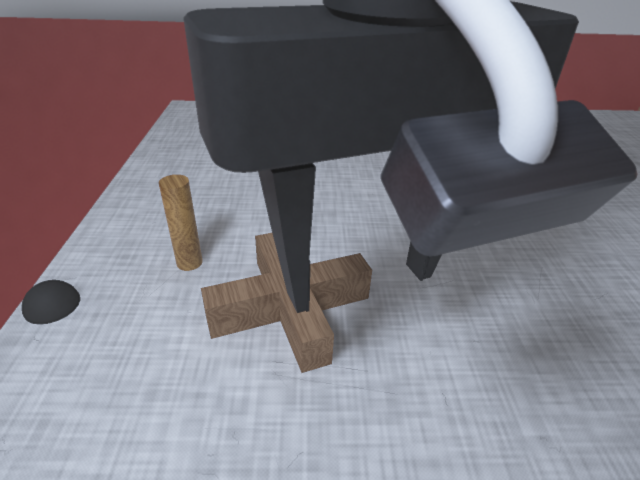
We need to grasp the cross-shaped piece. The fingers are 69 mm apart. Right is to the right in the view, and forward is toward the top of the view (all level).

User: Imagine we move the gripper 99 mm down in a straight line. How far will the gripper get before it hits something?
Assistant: About 89 mm
